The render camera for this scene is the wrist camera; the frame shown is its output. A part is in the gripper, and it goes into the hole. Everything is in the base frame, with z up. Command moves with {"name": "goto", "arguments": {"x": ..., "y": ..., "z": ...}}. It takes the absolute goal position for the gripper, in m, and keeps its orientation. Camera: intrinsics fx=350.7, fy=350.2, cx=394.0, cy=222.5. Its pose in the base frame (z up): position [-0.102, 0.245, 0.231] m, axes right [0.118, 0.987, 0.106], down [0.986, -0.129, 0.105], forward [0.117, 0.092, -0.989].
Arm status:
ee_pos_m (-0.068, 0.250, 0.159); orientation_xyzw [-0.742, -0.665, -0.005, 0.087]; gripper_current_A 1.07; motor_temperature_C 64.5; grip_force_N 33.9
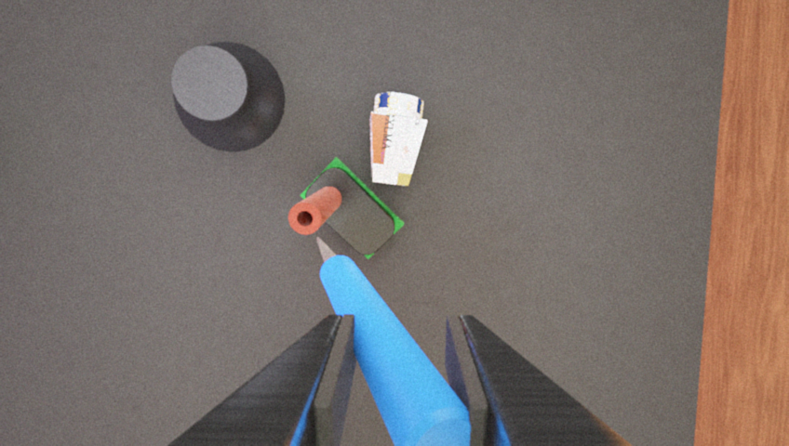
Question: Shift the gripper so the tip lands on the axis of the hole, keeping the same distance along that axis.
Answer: {"name": "goto", "arguments": {"x": -0.076, "y": 0.243, "z": 0.159}}
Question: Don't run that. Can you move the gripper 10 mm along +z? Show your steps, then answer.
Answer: Now at (-0.068, 0.250, 0.159)
Move by (0.000, 0.000, 0.010)
x: -0.068 + 0.000 = -0.068
y: 0.250 + 0.000 = 0.250
z: 0.159 + 0.010 = 0.169
=> {"name": "goto", "arguments": {"x": -0.068, "y": 0.250, "z": 0.169}}
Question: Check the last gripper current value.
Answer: 1.07 A
